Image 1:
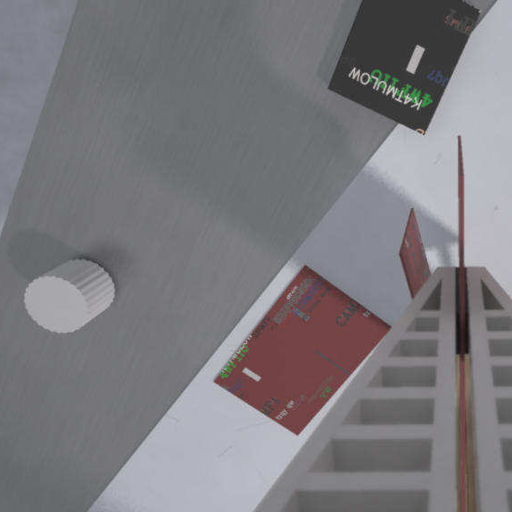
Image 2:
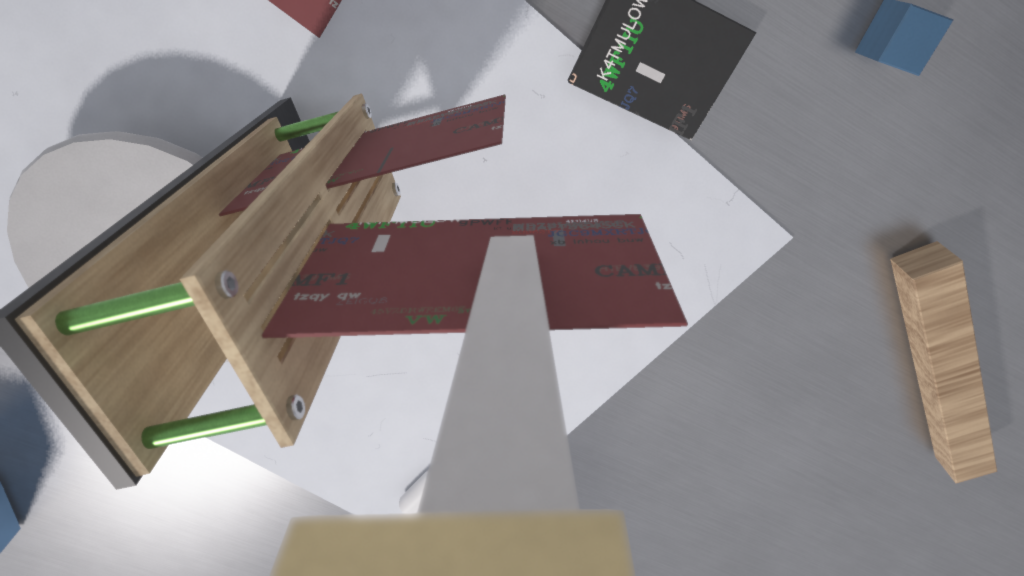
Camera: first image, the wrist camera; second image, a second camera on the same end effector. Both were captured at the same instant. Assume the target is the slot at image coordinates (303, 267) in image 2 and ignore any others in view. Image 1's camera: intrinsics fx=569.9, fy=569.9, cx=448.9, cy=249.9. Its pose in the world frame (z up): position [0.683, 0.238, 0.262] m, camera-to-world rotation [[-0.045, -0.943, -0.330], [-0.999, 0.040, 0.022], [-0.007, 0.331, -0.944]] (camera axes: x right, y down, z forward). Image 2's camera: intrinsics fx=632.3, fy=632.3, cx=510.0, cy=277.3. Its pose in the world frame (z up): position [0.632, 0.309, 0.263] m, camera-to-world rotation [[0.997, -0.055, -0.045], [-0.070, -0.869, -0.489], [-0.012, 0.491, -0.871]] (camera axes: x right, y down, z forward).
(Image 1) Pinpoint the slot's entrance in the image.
(463, 452)
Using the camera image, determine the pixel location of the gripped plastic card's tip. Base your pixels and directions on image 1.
(462, 459)
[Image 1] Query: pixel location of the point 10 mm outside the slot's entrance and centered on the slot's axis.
(454, 423)
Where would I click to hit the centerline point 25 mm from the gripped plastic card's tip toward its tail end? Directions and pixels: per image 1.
(461, 381)
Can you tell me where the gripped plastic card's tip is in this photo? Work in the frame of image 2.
(300, 272)
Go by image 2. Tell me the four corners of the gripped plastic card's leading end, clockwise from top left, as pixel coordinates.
(327, 225), (328, 228), (264, 334), (263, 330)
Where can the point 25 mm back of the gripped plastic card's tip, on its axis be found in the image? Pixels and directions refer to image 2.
(404, 269)
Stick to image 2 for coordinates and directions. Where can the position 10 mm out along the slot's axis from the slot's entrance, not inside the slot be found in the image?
(341, 258)
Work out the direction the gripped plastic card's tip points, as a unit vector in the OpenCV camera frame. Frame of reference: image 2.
[-1.00, 0.03, 0.02]
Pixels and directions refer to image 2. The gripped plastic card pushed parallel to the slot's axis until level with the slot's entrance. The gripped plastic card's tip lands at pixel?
(299, 272)
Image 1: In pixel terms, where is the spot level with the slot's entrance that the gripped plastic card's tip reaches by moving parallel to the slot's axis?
(462, 460)
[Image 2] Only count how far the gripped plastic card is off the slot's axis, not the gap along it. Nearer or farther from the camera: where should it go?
farther
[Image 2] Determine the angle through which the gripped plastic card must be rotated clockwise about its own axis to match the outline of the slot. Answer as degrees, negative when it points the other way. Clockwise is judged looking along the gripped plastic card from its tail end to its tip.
0
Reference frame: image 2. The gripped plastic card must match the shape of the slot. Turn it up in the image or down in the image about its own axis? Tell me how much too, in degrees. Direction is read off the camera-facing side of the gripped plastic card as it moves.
0°
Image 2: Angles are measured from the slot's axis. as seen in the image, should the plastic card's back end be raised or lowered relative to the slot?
it should be raised.
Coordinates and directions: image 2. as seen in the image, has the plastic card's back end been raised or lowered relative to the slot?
it's been lowered.
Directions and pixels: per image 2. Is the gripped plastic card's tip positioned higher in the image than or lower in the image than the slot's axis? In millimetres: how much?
1.0 mm lower
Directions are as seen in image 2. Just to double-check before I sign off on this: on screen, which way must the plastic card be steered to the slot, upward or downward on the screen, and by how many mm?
Upward, 1.0 mm
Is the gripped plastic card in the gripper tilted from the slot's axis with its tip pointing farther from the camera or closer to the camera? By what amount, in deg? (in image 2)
5° closer
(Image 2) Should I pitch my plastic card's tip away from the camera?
Yes.
